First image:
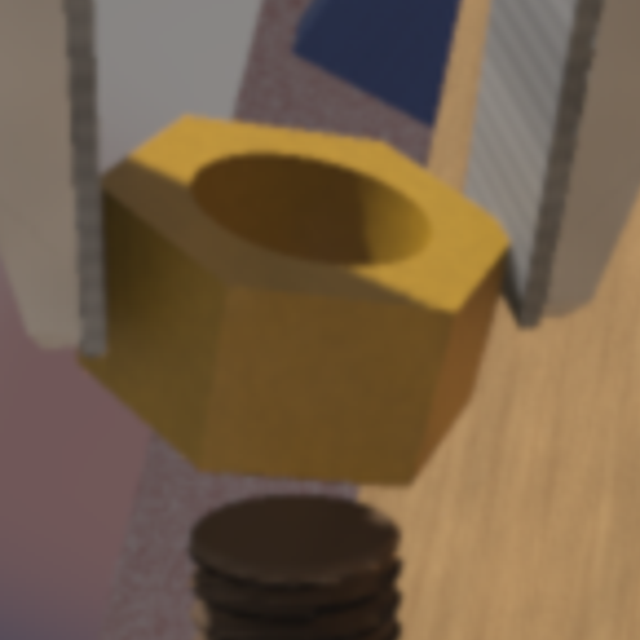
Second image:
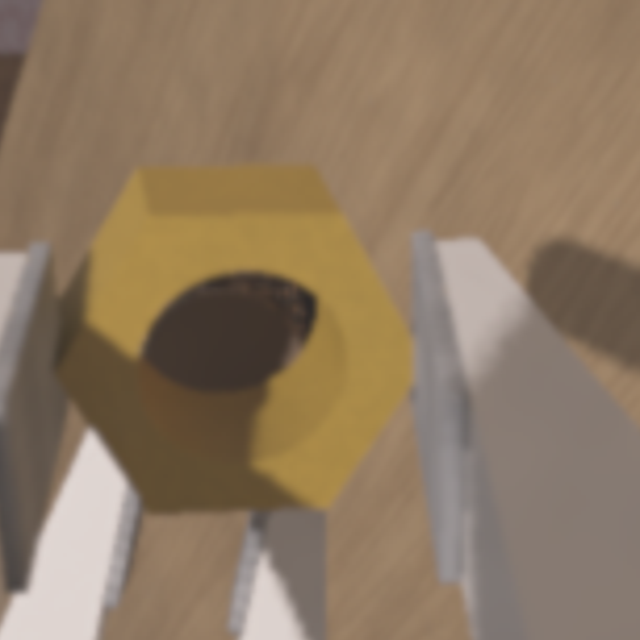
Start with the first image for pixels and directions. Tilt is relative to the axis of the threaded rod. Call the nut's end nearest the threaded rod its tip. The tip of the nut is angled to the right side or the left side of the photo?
It is angled to the left side.
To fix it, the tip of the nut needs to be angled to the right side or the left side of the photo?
It needs to be angled to the right side.
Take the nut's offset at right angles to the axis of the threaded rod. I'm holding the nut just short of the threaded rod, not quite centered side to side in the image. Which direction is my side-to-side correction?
Rightward.
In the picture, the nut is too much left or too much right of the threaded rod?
Too much left
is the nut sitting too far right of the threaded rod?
no
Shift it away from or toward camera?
Toward
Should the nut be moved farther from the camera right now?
No
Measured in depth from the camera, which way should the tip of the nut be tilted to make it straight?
Toward the camera
